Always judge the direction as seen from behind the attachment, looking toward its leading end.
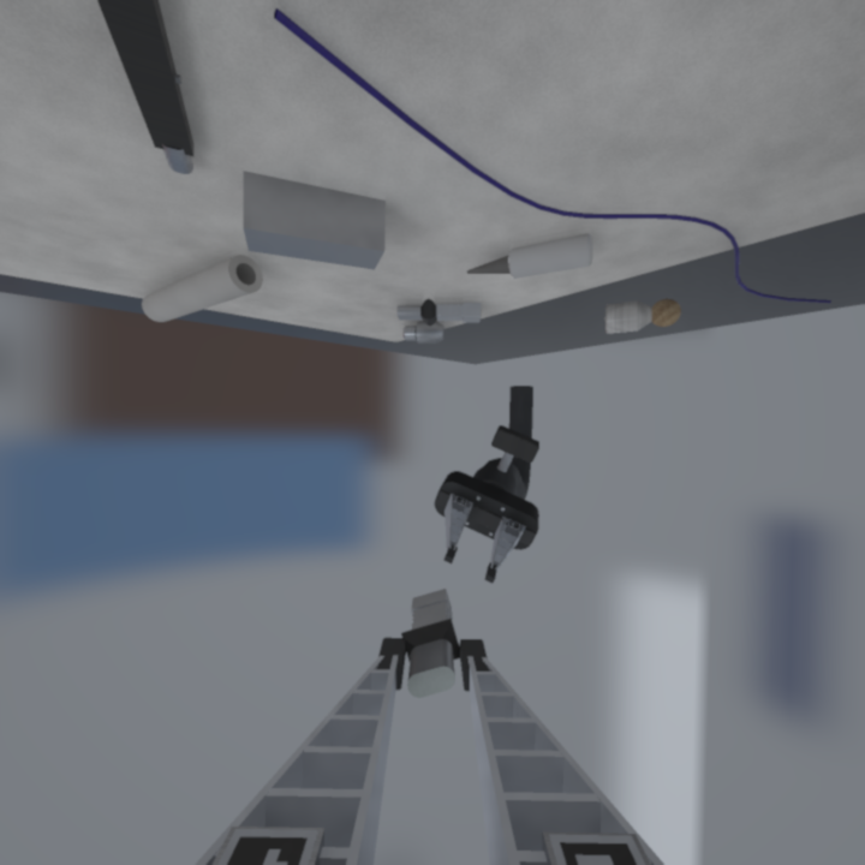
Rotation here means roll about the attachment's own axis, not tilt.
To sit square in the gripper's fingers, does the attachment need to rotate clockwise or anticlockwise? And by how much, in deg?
Clockwise, 17.1 degrees

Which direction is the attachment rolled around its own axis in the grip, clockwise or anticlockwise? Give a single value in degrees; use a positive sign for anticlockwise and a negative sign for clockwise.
17.1
